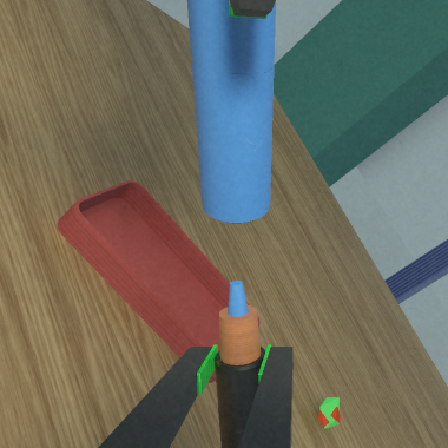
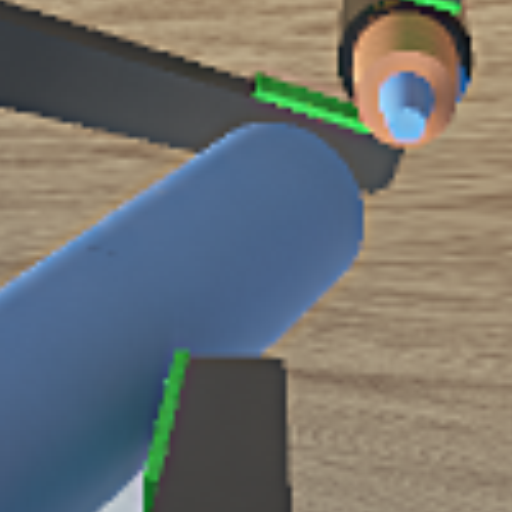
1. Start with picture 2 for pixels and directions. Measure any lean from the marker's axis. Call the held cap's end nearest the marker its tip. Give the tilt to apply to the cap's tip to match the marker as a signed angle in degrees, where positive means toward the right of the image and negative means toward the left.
-20°
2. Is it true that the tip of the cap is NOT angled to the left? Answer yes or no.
yes
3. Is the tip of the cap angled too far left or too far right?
Too far right
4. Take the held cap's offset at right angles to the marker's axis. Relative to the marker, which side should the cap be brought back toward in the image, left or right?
Right
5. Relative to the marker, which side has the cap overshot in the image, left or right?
Left
